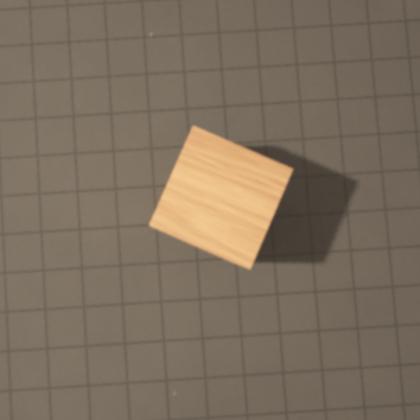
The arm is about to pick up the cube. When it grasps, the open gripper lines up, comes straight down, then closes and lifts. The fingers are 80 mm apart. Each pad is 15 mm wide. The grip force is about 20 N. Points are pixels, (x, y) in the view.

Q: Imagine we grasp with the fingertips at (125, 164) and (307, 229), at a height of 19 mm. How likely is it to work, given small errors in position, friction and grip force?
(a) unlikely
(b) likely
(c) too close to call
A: b
